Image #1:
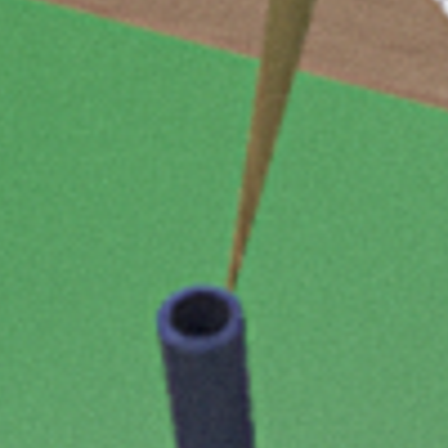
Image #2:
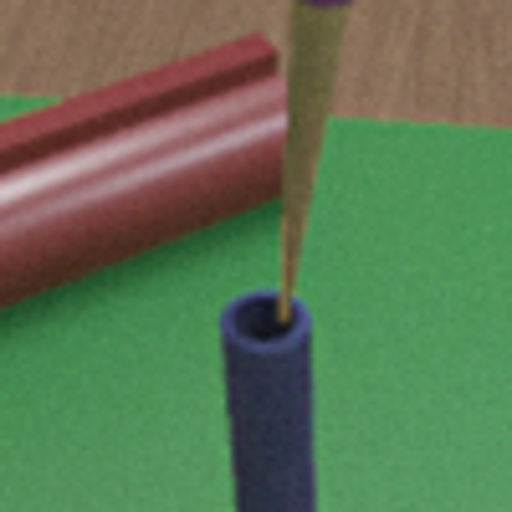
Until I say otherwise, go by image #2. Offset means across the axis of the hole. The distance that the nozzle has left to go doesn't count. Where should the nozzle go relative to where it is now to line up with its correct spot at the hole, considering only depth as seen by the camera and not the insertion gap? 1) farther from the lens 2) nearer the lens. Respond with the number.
1
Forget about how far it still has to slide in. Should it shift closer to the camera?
No
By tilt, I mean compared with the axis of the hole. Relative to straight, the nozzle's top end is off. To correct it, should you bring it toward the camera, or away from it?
away
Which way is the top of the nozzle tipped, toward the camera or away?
toward
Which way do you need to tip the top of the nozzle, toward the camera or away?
away
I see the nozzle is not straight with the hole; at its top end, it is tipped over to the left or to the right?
It is tipped to the right.
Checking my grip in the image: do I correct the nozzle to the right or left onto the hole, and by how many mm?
Left, 2.0 mm
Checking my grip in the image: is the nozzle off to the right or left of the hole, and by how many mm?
Right, 2.0 mm
